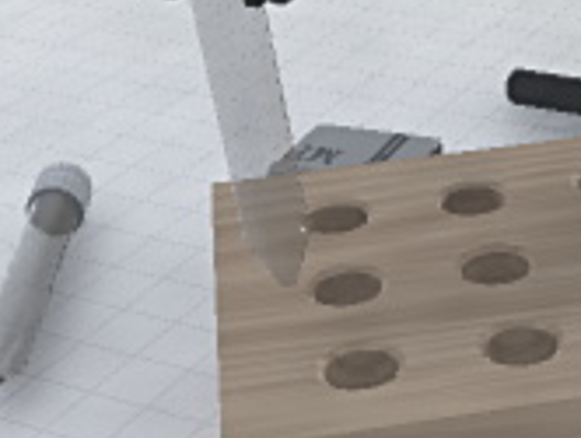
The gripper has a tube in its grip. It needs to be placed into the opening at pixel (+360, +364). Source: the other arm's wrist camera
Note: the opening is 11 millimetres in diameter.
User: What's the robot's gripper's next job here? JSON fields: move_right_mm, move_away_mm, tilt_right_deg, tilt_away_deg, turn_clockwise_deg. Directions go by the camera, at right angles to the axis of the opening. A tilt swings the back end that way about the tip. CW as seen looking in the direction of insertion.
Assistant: {"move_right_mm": 8.6, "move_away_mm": -9.6, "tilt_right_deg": 3, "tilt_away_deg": 1, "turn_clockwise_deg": 0}
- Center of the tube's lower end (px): (288, 283)
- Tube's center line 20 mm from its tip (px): (262, 162)
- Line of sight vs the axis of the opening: 57.3°
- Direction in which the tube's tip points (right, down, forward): [0.09, 0.83, 0.55]
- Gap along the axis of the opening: 9.5 mm
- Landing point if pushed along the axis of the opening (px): (296, 338)
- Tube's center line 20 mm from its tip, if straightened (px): (269, 160)
